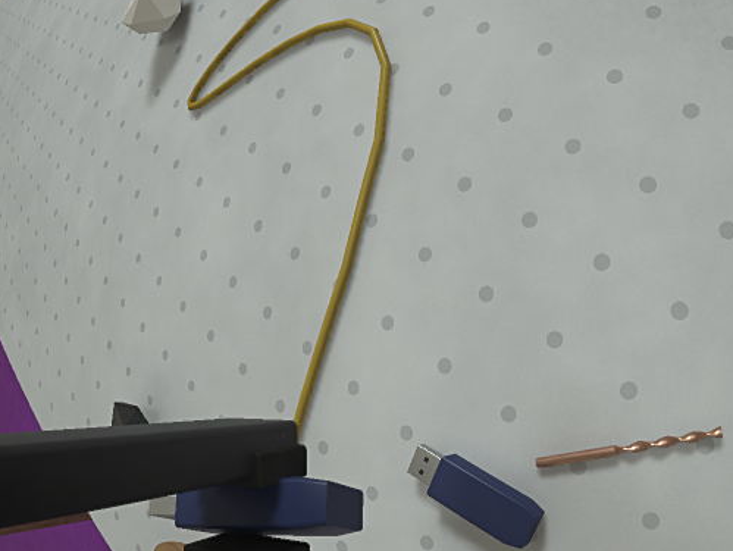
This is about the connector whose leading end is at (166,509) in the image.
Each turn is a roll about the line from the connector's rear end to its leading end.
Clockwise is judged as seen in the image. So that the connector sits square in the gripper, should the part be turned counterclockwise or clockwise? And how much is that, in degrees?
17° counterclockwise
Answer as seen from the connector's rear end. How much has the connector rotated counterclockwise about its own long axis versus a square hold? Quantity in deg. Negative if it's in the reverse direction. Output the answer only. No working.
-17
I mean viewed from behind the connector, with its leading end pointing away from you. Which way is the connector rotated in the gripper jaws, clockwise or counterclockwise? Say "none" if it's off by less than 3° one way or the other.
clockwise
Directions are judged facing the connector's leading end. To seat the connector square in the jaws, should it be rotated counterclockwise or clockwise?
clockwise
